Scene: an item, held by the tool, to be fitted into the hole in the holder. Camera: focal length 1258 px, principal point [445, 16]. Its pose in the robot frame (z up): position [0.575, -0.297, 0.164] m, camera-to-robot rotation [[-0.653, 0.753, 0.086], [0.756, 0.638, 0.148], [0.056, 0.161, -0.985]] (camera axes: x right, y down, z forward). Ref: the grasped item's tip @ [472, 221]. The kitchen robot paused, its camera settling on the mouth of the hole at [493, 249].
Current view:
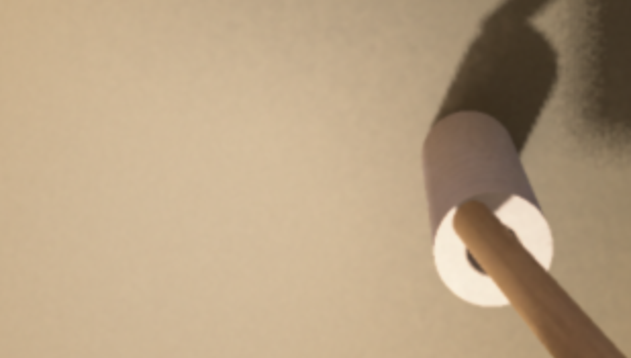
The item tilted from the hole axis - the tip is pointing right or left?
left
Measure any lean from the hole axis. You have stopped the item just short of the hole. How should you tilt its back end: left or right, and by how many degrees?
Left, 11°
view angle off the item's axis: 25 deg
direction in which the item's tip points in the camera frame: [-0.25, -0.17, 0.95]
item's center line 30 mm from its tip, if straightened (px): [501, 341]
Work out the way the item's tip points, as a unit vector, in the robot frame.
[0.12, -0.16, -0.98]
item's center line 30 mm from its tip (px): [574, 340]
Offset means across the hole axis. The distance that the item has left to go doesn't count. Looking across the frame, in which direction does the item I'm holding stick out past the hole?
To the left.
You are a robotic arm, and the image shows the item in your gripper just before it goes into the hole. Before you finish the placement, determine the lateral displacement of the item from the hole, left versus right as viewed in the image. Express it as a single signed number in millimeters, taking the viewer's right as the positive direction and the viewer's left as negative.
-1.4 mm
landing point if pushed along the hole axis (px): [470, 212]
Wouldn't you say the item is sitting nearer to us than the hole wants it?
Yes
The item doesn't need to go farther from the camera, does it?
Yes, it does.
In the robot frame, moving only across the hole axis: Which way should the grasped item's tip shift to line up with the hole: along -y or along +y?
+y
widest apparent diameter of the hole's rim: 55 px
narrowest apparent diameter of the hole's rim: 52 px
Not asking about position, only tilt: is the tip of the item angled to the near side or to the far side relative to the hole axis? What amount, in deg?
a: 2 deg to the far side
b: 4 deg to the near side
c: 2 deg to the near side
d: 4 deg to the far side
b
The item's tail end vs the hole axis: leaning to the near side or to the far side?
far side
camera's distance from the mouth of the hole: 13.6 cm
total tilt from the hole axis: 12 deg
